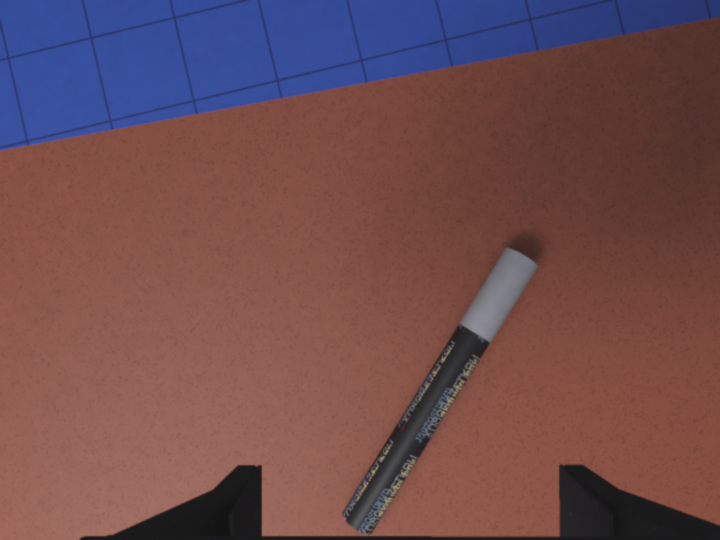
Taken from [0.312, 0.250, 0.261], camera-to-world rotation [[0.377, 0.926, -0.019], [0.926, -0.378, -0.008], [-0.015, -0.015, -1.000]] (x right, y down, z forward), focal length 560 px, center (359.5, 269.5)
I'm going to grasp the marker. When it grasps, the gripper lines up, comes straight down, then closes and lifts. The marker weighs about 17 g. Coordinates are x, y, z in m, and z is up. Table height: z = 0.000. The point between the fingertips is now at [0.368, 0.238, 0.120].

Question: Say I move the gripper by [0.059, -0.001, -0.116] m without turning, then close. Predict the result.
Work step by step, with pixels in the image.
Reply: Open fingertips: [356, 523] and [519, 523]
Their height above the table: 0.004 m
Way in: a finger hits the marker at [355, 529].
Answer: A finger hits the marker on the way in.

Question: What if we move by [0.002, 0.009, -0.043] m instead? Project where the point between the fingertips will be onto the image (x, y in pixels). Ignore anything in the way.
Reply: [426, 446]

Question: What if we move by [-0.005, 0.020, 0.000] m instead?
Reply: [476, 455]
